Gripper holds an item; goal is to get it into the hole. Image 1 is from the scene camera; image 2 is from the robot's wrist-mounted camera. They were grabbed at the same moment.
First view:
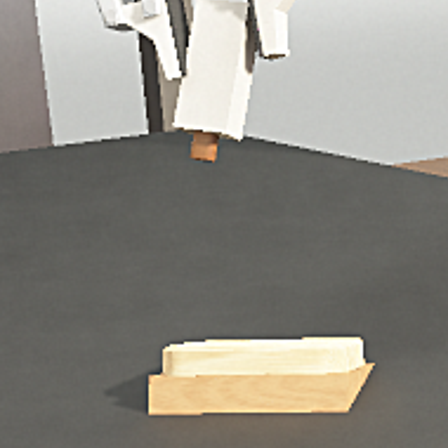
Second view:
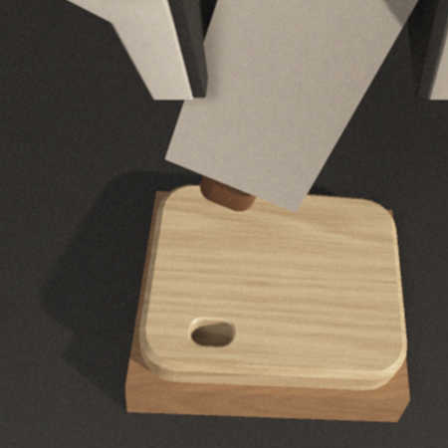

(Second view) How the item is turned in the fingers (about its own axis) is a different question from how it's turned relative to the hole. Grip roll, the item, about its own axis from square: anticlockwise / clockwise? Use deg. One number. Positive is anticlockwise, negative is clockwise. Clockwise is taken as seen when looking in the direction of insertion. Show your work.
Across its tip, its midline runs from (201, 185) to (250, 205)
Square in the fingers, that would run from (200, 189) to (251, 201)
So it's rolled about 12° clockwise
=> -12
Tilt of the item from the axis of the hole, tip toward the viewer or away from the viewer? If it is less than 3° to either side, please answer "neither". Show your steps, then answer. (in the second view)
If it were straight, the item would be seen about 33° from end-on
It's seen about 40° from end-on
Its tail end leans 40 - 33 = 7° away from the viewer, so its tip points toward the viewer
=> Toward
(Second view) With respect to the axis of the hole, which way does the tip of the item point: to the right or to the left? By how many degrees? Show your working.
Tip at (226, 195)
30 mm back along its center line: (281, 70)
If it were straight, that would be at (238, 77)
The difference has a component of 43.4 px to the right
At about 7.11 px/mm, that's 43.4 / 7.11 = 6.1 mm
Its tail end leans asin(6.1 / 30) = 12° that way, so its tip points to the left
=> Left, 12°
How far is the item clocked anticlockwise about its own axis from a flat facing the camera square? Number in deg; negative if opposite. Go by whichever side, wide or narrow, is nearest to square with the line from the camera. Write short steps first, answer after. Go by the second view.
Across its tip, its midline runs from (201, 185) to (250, 205)
Square to the camera, that would run from (201, 184) to (250, 205)
So it's rolled about 2° anticlockwise
=> 2
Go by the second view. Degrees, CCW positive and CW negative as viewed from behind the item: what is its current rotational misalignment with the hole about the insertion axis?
-14°
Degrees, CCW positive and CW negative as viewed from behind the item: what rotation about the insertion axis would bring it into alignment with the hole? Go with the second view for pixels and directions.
14°
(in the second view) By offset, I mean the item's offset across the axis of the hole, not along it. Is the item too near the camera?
Yes
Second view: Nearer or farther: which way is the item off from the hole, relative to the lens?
Nearer
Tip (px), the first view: (202, 159)
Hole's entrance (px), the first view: (210, 345)
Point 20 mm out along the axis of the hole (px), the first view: (208, 292)
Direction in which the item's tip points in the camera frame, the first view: [-0.19, 0.97, 0.15]
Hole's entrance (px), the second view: (212, 331)
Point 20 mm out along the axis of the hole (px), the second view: (215, 300)
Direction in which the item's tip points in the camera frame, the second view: [-0.36, 0.62, 0.70]
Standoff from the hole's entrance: 68.1 mm
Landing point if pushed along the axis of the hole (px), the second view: (211, 338)
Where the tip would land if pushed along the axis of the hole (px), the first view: (209, 345)
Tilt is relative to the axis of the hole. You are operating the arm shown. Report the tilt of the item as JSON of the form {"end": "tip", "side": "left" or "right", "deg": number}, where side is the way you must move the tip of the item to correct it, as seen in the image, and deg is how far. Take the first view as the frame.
{"end": "tip", "side": "right", "deg": 13}
